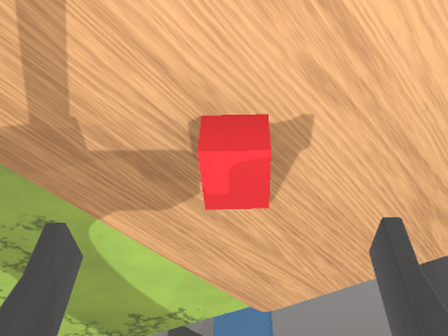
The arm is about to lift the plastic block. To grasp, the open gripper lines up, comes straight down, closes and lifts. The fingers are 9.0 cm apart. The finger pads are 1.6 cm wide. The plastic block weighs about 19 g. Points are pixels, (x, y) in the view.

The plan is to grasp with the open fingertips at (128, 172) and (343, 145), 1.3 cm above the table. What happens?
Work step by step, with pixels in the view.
Way in: clear.
The fingers overlap it by 0.7 cm from their tips.
Width at the pads: 3.0 cm
Once gripped, the pads press on it head-on.
Weight: about 19 g
Center of mass: (236, 163), 0.6 cm horizontally from the middle of where it's gripped
The pads can hold that.
Answer: It's held firmly, and lifts cleanly.
